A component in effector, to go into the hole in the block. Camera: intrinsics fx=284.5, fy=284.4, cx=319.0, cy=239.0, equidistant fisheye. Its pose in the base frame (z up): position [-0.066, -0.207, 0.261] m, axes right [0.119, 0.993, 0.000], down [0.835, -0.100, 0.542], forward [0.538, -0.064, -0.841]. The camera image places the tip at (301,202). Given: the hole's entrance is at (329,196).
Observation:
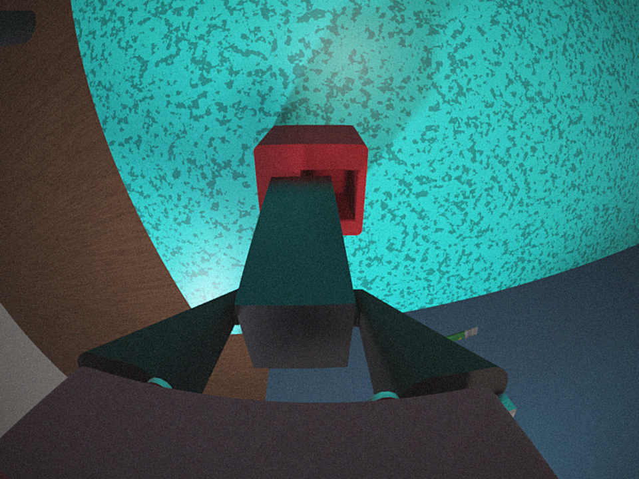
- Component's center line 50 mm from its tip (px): (300,248)
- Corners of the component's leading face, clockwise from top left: (271,177), (330,175), (329,227), (275,228)
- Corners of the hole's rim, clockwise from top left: (301,170), (358,170), (355,220), (303,220)
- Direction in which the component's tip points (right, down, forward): [-0.04, -0.55, 0.83]
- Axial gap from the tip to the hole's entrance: 21.3 mm
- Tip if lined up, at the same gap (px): (330,209)
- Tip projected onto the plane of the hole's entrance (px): (303,189)

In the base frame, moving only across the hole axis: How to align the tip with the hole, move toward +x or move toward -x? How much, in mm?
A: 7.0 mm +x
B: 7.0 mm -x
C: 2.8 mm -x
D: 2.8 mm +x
A

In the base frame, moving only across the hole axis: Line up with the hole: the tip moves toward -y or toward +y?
+y

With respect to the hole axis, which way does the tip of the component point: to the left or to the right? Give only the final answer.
Left

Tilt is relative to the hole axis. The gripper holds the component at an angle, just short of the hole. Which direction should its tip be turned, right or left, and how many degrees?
Right, 2 degrees

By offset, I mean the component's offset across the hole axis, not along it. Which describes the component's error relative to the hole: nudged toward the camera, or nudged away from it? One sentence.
It's nudged toward the camera.

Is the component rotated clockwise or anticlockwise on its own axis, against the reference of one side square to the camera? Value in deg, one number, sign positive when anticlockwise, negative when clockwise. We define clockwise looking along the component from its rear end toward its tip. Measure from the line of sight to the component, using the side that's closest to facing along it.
+4

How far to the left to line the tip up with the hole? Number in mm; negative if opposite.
-18.5

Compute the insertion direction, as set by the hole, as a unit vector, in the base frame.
[0.00, 0.00, -1.00]

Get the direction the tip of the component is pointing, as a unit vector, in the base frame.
[-0.01, -0.04, -1.00]
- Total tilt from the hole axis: 2 degrees
